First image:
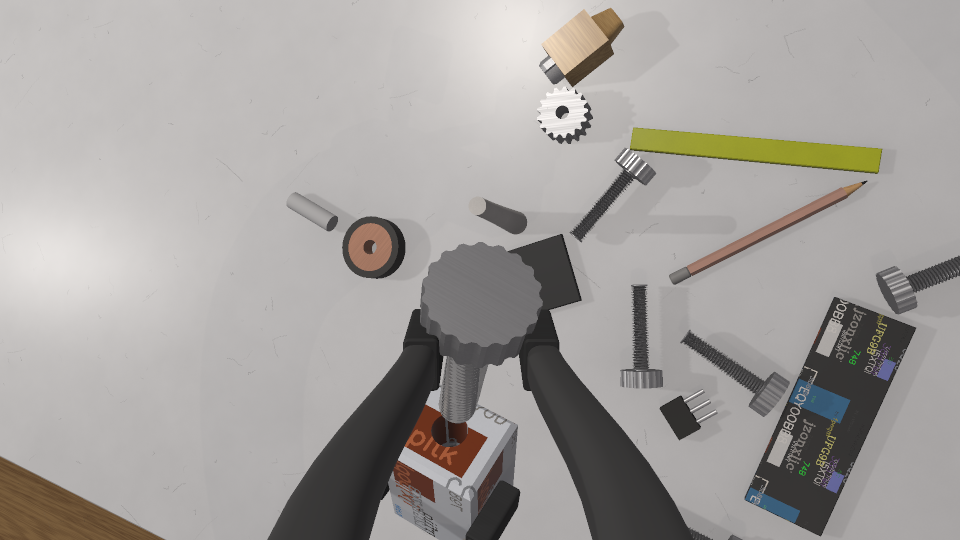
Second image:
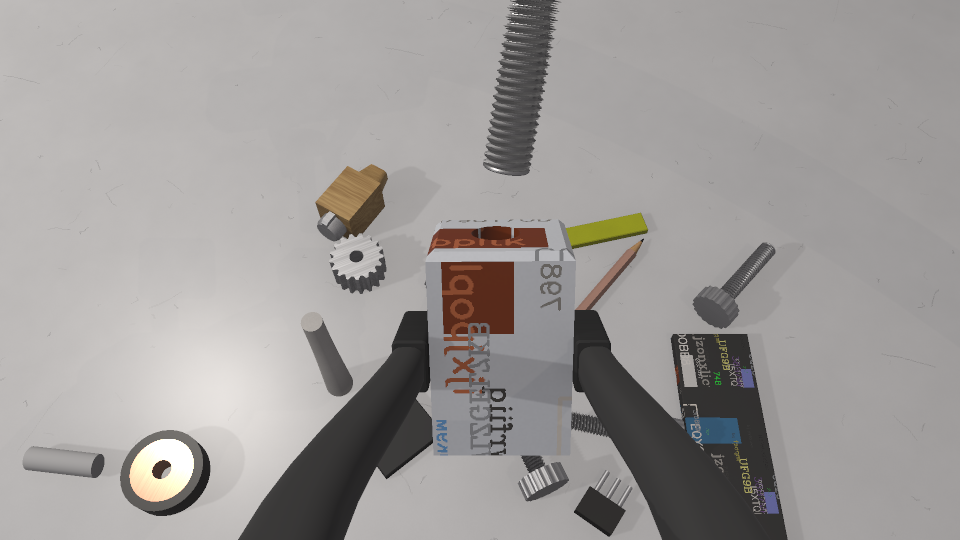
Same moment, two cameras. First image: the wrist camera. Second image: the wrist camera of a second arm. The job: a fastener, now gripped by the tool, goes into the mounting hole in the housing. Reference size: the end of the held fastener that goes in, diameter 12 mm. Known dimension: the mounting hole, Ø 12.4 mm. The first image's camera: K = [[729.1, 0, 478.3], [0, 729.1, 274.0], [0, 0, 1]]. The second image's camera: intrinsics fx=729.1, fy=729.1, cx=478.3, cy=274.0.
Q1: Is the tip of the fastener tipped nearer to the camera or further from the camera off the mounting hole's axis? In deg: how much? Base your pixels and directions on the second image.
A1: further, 4 deg
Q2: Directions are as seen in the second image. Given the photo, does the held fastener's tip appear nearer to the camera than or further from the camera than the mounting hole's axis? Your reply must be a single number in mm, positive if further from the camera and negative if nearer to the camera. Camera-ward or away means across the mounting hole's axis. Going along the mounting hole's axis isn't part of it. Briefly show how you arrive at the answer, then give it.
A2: The second image: tip at [506, 169], mounting hole at [495, 232]
The first image: tip at [457, 406], mounting hole at [449, 430]
Let g be the gap along the axis, d the offset away from the second image's camera, and s the offset to the right in the second image
s ≈ 2.6 mm
In the second image it looks 15.5 mm out along the axis: 0.96 g + 0.28 d = 15.5
In the first image it looks 2.8 mm across the axis (right is positive): 0.58 d + 0.81 s = 2.8
Solving: g = 15.8 mm, d = 1.2 mm
Answer: 1.2
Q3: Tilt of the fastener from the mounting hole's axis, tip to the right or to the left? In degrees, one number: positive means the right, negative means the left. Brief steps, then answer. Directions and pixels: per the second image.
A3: Tip at [506, 169]
30 mm back along its center line: [527, 41]
If it were straight, that would be at [505, 39]
The difference has a component of 22.0 px to the right
At about 4.38 px/mm, that's 22.0 / 4.38 = 5.0 mm
Its back end leans asin(5.0 / 30) = 10° that way, so its tip points to the left
Answer: -10
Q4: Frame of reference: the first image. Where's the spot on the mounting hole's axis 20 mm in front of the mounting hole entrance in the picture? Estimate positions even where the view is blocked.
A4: [447, 398]
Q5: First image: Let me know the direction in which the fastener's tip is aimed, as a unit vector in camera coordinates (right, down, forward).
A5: [-0.11, 0.53, 0.84]
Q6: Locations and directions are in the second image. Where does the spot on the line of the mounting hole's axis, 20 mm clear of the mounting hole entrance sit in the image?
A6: [495, 152]
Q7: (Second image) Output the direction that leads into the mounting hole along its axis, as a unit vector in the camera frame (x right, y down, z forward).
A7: [0.02, 0.94, 0.33]
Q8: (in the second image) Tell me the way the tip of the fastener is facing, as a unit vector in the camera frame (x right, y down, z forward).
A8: [-0.15, 0.91, 0.39]
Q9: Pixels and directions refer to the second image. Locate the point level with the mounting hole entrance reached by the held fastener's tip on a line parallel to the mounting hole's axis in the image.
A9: [506, 231]
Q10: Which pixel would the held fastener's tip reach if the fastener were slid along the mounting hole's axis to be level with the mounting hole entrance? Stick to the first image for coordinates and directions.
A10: [458, 430]
